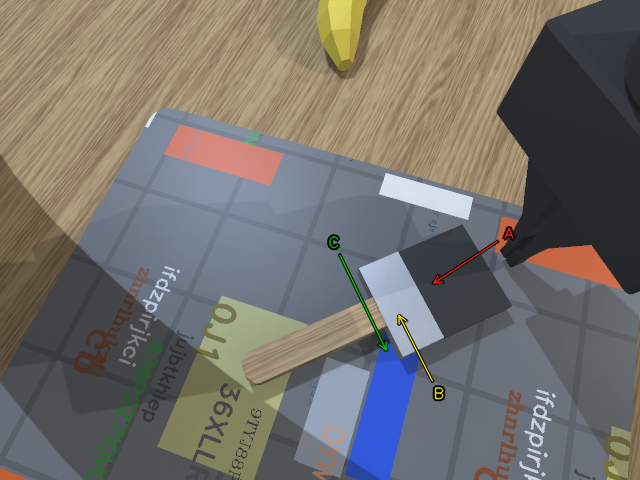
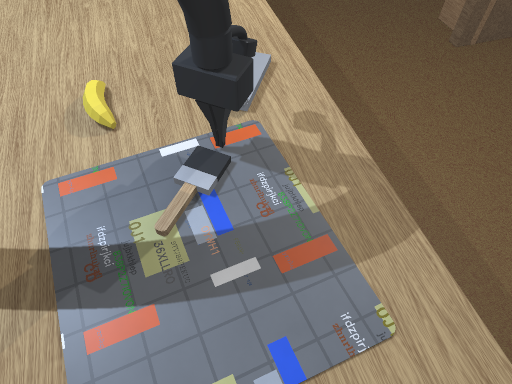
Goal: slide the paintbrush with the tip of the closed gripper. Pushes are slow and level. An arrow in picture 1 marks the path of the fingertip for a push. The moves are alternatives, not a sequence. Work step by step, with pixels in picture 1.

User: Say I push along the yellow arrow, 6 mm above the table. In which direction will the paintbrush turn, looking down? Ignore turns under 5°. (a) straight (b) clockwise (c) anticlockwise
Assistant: Center of mass: (393, 306)
Path: (432, 381) to (398, 315)
Looking along the push, its line passes 1 mm right of the center of mass.
That leaves almost no lever to turn it.
Answer: a

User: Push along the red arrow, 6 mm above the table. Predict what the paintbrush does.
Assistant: Center of mass: (393, 306)
Path: (497, 241) to (433, 282)
Looking along the push, its line passes 1 mm left of the center of mass.
That leaves almost no lever to turn it.
Answer: It slides along with almost no turn.
